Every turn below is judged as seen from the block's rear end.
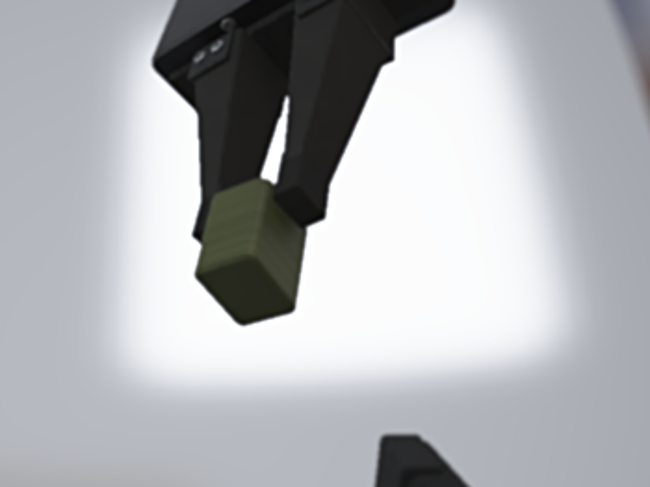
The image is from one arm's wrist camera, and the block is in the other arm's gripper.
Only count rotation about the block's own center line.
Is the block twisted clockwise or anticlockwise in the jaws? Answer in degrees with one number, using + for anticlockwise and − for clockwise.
+5.7
